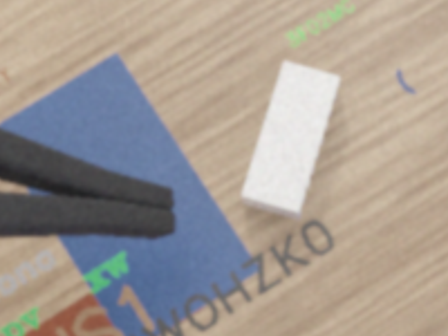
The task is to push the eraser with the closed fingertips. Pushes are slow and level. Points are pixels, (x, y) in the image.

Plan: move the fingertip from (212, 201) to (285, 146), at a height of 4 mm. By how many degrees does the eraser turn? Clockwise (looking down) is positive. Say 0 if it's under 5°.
-22
